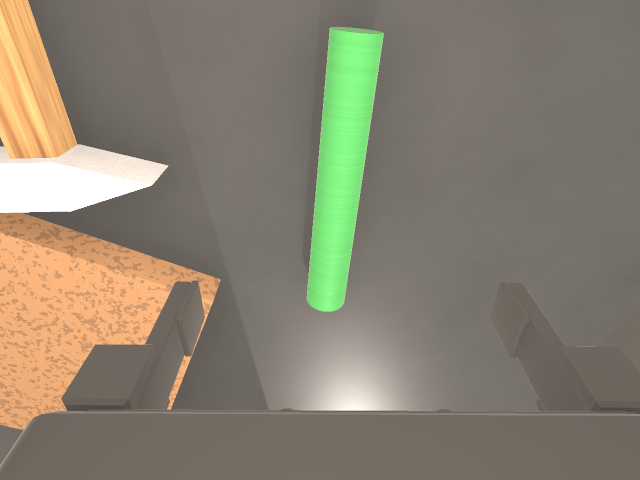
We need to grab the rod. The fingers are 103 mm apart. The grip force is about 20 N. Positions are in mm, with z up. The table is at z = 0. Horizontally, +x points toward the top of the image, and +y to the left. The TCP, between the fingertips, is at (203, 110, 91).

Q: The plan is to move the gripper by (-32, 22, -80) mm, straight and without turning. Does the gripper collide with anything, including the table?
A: No
